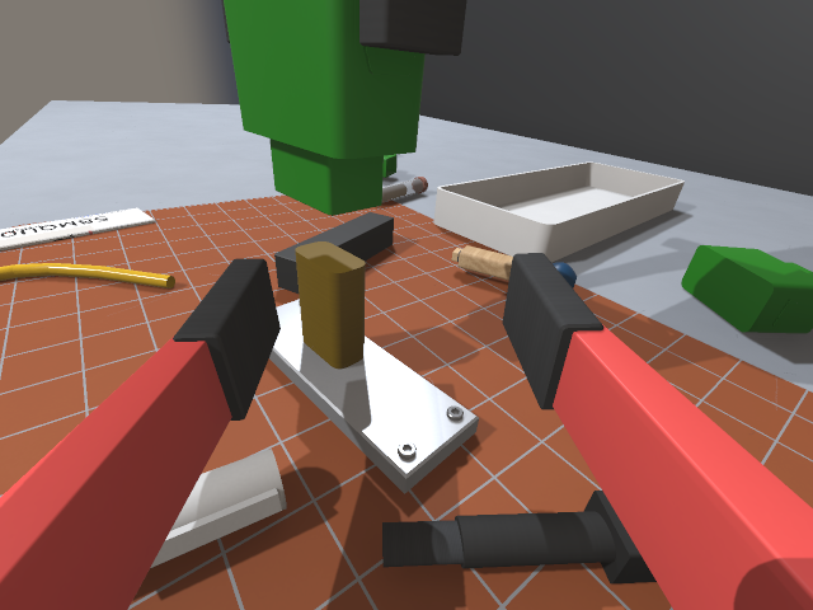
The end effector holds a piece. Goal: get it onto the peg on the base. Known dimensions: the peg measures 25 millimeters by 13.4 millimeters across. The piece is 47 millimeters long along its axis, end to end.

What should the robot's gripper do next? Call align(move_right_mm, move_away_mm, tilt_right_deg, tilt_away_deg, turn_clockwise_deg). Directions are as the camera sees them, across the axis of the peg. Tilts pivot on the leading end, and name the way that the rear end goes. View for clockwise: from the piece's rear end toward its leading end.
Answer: align(0.0, 0.0, 0, 0, 0)
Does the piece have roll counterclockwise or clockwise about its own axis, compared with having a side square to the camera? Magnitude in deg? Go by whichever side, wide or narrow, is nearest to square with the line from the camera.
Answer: Counterclockwise, 34 deg
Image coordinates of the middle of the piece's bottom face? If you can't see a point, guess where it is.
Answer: (327, 197)
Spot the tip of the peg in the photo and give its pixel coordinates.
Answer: (329, 256)
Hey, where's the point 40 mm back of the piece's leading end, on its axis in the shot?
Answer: (320, 35)
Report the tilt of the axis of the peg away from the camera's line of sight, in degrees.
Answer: 66 deg
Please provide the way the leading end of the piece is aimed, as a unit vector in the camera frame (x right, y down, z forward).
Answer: [-0.07, 0.86, 0.51]
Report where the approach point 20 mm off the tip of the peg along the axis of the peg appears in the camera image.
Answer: (327, 194)
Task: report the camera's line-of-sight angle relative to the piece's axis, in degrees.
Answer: 74 deg
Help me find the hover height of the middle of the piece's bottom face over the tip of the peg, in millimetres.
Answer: 18.9 mm
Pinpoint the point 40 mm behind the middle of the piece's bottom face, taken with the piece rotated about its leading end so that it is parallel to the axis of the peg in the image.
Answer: (320, 35)
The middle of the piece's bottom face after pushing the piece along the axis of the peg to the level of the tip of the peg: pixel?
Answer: (329, 256)
